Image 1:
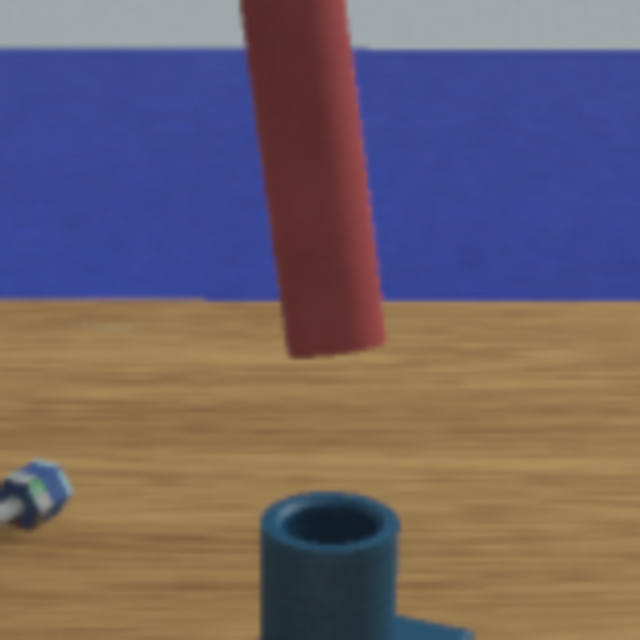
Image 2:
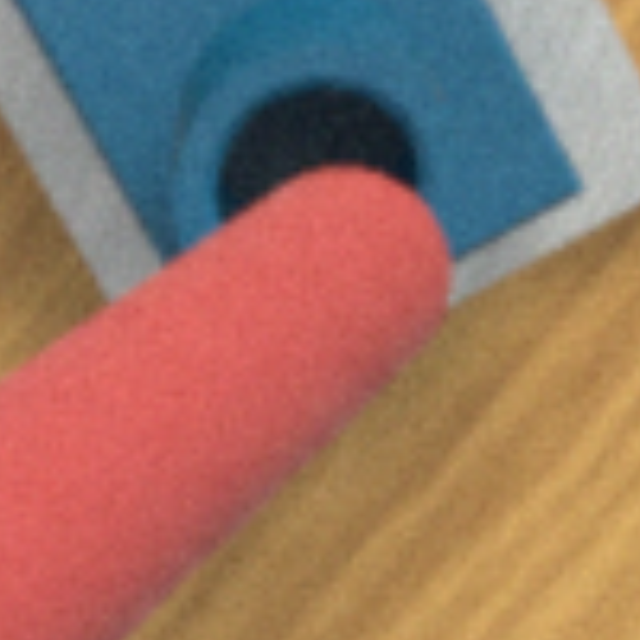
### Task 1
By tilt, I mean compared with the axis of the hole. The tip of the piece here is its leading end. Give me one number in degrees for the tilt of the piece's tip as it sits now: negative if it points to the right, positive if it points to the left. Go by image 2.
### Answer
-16°

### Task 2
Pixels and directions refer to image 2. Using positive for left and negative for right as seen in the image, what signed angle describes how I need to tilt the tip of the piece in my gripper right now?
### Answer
16°

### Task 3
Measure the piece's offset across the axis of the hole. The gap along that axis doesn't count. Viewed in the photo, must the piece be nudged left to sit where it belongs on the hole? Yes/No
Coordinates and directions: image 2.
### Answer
Yes

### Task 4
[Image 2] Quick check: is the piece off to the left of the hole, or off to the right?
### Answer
It's off to the right.

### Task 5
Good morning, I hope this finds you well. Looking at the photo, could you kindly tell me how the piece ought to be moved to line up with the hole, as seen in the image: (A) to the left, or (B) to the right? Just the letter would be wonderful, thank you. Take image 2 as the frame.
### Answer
A
